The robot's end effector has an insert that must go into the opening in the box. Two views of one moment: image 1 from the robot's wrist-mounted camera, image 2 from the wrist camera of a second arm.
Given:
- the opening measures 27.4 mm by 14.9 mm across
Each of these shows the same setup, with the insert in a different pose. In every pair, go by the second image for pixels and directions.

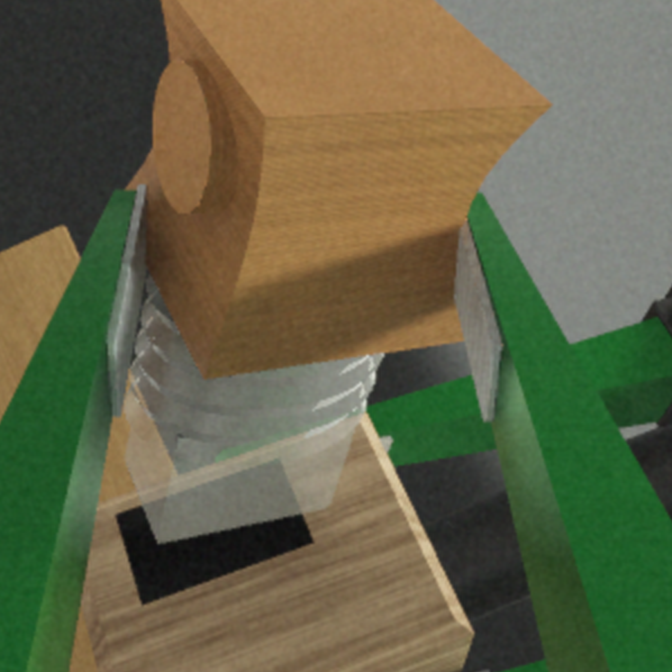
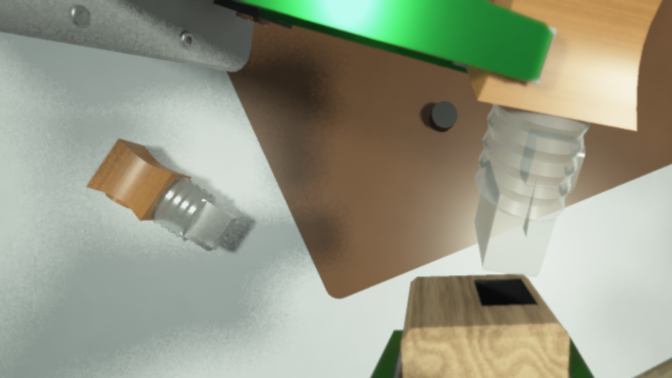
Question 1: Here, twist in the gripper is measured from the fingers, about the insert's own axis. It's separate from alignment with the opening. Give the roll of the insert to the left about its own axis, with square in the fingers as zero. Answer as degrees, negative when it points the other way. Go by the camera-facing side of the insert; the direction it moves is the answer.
-24
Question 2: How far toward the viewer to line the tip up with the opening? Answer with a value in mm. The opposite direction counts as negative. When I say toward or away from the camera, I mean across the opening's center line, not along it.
-2.2
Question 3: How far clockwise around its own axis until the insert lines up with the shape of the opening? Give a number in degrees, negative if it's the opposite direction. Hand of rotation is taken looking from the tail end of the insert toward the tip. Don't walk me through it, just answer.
1
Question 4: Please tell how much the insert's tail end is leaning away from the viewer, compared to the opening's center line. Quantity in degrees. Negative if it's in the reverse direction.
-15
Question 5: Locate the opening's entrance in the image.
(503,291)
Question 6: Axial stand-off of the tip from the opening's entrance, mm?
12.3 mm

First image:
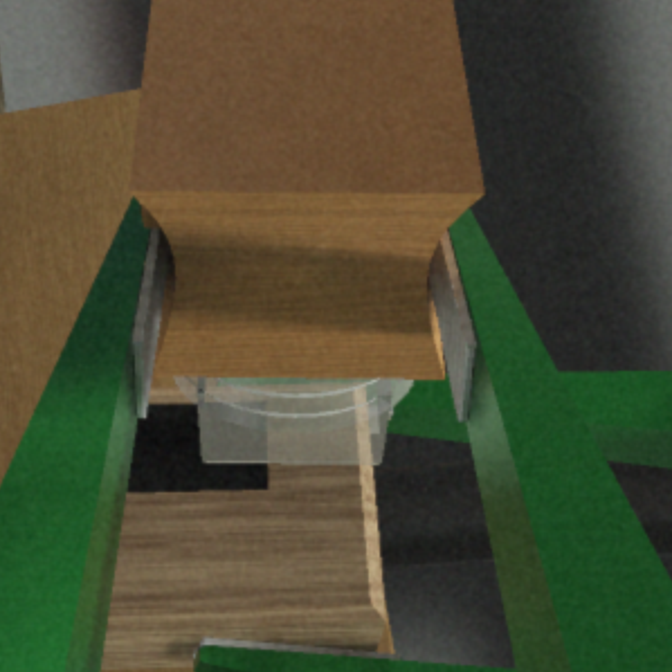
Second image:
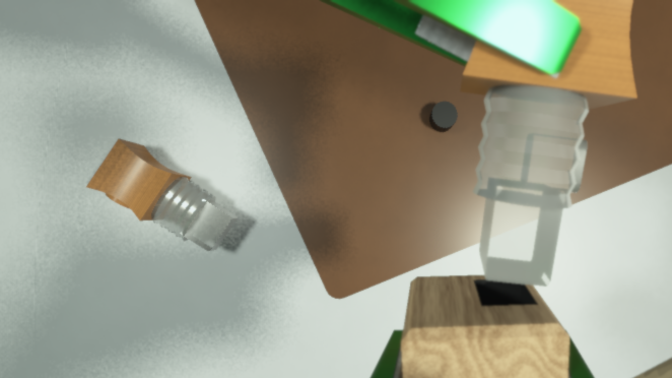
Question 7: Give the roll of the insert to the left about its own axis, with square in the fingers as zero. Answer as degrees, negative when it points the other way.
0
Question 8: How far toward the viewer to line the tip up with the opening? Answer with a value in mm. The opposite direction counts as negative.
-17.3
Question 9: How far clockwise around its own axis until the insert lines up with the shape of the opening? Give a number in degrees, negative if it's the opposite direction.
-2
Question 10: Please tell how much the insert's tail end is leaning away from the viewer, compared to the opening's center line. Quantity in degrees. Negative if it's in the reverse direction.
1
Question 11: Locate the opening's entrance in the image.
(503,291)
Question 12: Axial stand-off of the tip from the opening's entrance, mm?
10.4 mm
